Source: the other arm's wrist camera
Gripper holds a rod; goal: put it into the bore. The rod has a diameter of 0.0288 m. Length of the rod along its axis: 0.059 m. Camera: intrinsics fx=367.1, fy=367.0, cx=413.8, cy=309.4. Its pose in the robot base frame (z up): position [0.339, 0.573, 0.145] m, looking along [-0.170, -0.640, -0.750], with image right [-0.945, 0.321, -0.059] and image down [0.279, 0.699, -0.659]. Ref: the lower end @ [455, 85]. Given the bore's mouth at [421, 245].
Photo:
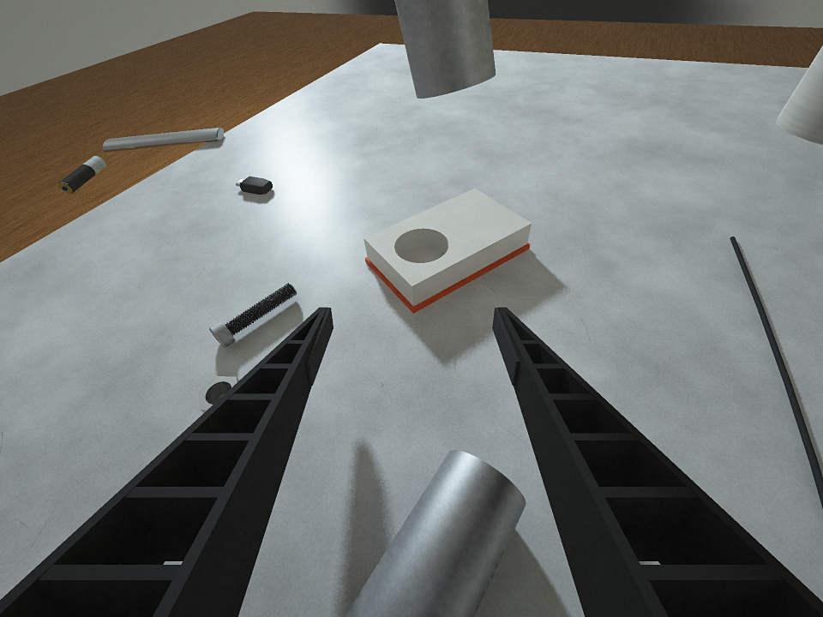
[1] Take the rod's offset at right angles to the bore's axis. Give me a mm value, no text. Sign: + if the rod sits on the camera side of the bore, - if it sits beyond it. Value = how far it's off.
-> 10

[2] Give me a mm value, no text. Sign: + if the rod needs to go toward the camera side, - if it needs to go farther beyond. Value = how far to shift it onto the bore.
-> -10

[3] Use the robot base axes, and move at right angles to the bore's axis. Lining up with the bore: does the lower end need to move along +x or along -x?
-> +x

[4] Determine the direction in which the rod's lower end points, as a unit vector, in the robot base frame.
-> [-0.12, 0.25, -0.96]

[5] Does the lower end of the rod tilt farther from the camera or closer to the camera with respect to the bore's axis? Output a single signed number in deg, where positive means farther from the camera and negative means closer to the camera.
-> -11

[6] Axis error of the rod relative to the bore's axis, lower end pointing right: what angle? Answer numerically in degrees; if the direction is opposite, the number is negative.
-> +12

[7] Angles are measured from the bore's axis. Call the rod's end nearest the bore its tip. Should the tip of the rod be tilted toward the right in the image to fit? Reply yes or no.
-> no

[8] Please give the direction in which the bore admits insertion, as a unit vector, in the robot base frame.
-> [0.00, 0.00, -1.00]
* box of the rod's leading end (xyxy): [416, 73, 495, 98]
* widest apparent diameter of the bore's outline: 54 px
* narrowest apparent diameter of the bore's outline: 34 px
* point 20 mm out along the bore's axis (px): [419, 213]
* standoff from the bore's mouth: 80 mm
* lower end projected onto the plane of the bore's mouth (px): [451, 255]
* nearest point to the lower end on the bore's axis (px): [412, 79]
